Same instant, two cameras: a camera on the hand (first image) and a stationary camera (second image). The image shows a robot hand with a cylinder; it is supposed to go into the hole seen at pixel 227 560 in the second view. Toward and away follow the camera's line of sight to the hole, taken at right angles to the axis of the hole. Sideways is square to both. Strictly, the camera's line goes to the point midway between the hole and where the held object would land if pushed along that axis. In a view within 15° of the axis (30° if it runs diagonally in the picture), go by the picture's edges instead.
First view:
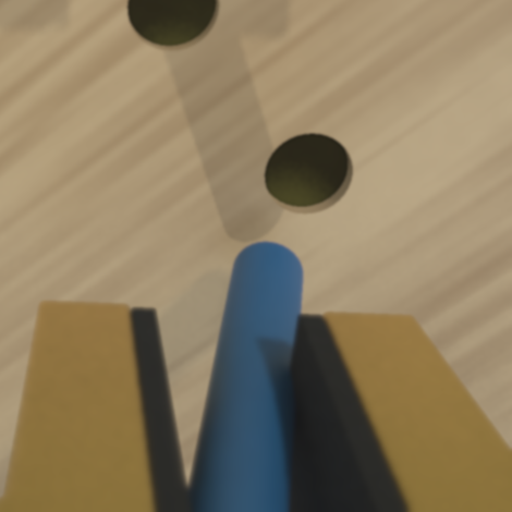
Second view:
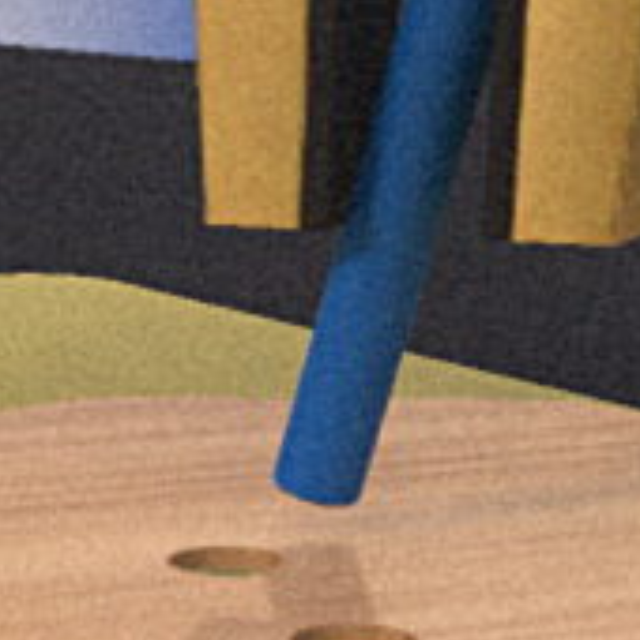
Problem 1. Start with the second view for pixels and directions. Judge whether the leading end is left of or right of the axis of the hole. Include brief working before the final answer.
Leading end at [314, 492], hole at [227, 560]
Gap along the axis ≈ 3.3 mm
Pushed straight in, it lands at [313, 536]
Its miss has a component of 86.0 px right
Scale that way ≈ 14.09 px/mm
Offset = 86.0 / 14.09 = 6.1 mm
So: Right
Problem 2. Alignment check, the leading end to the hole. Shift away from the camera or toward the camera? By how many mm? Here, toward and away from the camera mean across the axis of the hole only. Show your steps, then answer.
The second view: leading end at [314, 492], hole at [227, 560]
The first view: leading end at [267, 271], hole at [308, 174]
Let g be the gap along the axis, d the offset away from the second view's camera, and s the offset to the right in the second view
s ≈ 6.1 mm
In the second view it looks 5.0 mm out along the axis: 0.97 g + 0.26 d = 5.0
In the first view it looks 6.0 mm out along the axis: 0.44 g + 0.86 d - 0.27 s = 6.0
Solving: g = 3.2 mm, d = 7.2 mm
So: Toward, 7.2 mm
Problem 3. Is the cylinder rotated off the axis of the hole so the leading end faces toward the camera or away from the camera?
Away
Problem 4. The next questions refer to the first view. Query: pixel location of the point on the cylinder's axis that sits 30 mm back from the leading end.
[242, 461]
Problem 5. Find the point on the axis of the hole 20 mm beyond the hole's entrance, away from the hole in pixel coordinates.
[370, 271]
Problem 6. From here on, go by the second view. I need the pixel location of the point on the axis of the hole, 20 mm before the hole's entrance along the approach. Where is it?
[231, 277]
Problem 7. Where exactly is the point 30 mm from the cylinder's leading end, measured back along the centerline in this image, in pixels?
[432, 86]
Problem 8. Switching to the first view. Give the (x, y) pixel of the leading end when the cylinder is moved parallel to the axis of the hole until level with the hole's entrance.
[261, 255]
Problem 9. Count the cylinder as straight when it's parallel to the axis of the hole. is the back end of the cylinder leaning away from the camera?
no
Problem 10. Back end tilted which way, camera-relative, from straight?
Toward the camera.
